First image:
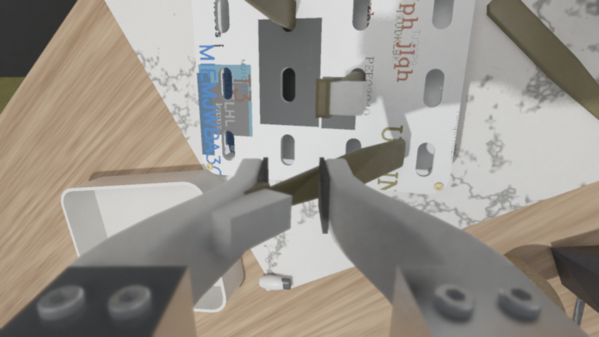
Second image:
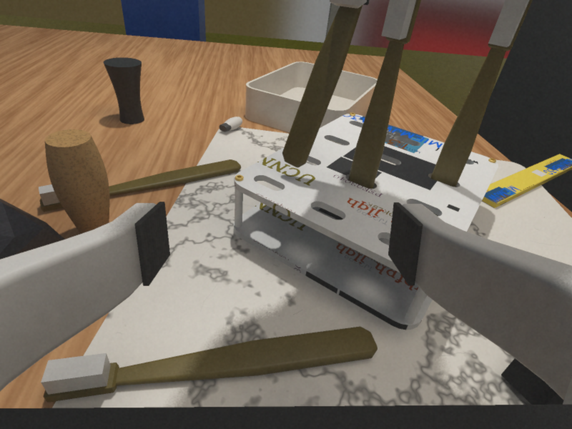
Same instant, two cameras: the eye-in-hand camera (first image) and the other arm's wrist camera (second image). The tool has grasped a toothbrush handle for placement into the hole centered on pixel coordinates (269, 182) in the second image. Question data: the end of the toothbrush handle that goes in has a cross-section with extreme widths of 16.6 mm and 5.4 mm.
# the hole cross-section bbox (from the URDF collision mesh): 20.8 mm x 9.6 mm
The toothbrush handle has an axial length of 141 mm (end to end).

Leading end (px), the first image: (402, 152)
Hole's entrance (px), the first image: (425, 159)
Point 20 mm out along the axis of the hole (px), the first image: (428, 168)
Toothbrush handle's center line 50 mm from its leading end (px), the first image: (364, 165)
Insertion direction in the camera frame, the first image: [0.25, -0.26, 0.93]
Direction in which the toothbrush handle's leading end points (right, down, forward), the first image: [0.58, -0.16, 0.80]
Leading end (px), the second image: (291, 164)
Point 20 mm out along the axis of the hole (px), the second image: (271, 152)
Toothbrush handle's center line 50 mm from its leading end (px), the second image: (323, 80)
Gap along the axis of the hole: 9.2 mm
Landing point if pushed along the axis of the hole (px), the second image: (289, 177)
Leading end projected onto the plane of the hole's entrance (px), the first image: (401, 149)
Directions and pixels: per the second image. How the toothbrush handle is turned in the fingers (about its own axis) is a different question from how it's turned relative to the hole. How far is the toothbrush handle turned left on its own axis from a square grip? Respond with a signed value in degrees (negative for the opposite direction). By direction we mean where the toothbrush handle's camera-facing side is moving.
2
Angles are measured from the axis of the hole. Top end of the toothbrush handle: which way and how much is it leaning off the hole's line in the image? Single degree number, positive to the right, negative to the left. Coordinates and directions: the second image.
14°
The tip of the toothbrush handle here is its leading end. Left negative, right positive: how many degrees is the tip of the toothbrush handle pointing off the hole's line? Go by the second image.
-14°
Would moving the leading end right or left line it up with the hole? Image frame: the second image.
Left
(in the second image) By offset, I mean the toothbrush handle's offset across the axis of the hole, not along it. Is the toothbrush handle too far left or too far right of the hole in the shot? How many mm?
Right, 12.1 mm
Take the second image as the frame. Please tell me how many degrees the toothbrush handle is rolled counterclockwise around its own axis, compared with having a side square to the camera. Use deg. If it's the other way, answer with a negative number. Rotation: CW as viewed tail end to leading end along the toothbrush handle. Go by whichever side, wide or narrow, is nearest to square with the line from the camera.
-27
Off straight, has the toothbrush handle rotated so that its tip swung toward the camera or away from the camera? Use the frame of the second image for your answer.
Toward the camera
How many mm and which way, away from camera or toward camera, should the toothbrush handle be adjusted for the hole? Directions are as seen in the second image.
8.4 mm toward the camera.
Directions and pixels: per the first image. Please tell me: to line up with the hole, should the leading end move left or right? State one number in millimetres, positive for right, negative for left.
13.6
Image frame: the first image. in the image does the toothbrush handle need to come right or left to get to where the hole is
right
